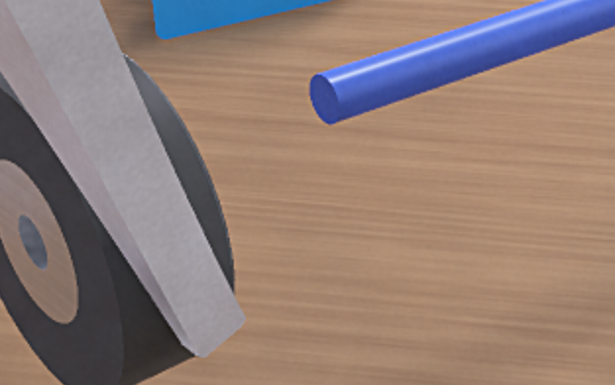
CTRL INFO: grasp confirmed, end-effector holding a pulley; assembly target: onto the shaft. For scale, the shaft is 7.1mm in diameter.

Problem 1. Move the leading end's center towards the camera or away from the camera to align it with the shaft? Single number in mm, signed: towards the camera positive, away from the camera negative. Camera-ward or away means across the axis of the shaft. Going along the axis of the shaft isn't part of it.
8.2
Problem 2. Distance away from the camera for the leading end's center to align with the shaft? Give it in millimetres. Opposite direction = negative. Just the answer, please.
-8.2
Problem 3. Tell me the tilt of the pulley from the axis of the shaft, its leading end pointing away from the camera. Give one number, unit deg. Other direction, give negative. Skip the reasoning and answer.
-1
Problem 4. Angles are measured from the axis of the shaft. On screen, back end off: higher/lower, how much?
Lower, 3°
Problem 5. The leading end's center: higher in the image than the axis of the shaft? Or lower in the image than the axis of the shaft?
Lower
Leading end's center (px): (146, 196)
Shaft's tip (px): (324, 99)
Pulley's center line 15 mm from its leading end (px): (39, 239)
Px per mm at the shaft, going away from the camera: 3.7
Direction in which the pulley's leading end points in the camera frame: [0.73, -0.33, 0.60]
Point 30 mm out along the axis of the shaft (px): (123, 166)
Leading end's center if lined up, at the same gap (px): (159, 154)
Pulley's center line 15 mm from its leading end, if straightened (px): (38, 233)
